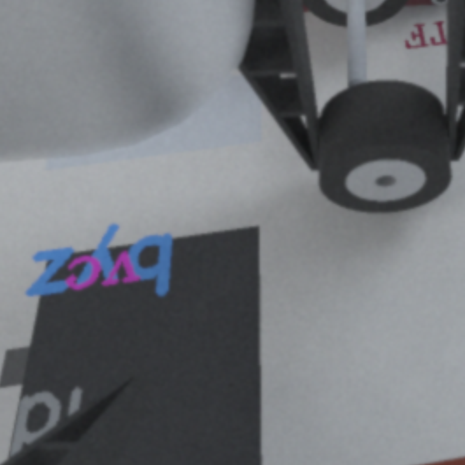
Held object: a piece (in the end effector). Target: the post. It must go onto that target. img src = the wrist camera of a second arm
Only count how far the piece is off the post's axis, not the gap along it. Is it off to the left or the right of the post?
right

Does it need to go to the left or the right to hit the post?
left

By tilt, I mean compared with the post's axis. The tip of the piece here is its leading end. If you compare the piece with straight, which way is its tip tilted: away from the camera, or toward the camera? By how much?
Toward the camera, 2 degrees

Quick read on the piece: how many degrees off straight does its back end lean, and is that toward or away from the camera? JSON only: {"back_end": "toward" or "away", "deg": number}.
{"back_end": "away", "deg": 2}

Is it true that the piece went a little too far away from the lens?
Yes
